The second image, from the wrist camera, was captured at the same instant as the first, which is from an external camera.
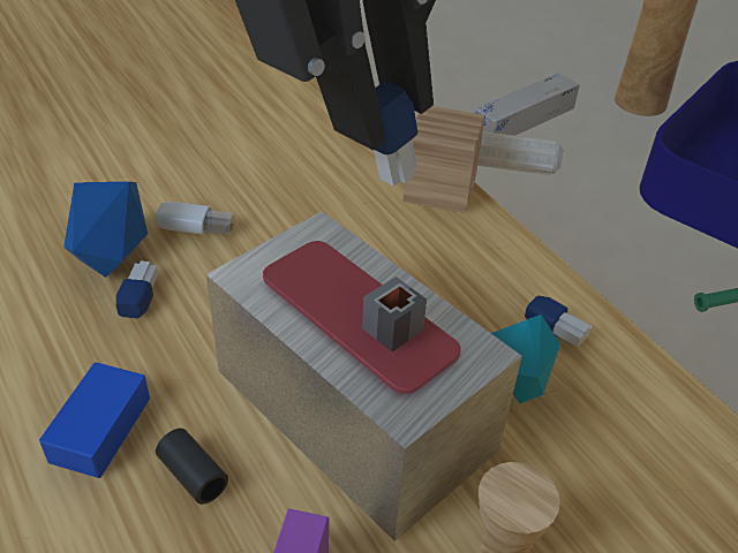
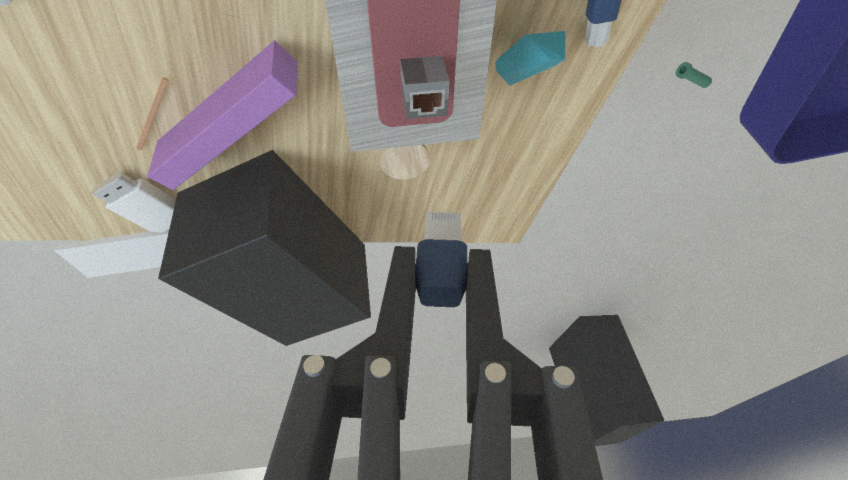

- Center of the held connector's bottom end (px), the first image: (399, 173)
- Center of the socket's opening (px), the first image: (395, 298)
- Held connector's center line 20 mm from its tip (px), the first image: (389, 126)
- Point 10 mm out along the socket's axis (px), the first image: (396, 279)
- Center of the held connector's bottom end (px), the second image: (443, 218)
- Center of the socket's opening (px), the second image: (427, 100)
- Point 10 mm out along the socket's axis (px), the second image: (431, 116)
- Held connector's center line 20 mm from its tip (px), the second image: (441, 264)
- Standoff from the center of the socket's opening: 62.3 mm
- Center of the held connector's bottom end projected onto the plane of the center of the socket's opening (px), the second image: (417, 103)
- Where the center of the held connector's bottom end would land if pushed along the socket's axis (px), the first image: (389, 303)

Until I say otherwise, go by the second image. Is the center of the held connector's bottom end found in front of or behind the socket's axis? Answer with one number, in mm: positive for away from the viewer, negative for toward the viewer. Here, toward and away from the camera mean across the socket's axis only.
0.0

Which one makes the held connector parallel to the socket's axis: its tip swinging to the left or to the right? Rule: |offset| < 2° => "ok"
Left

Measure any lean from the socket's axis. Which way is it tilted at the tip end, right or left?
right

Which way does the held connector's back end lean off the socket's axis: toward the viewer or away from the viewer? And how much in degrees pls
Toward, 8.3°

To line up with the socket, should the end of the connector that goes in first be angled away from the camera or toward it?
toward

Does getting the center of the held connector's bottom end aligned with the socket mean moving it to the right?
Yes

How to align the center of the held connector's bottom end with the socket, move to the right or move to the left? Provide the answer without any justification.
Right

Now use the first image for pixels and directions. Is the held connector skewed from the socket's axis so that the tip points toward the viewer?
No

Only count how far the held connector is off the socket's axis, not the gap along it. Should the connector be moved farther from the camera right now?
Yes

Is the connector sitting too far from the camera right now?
No
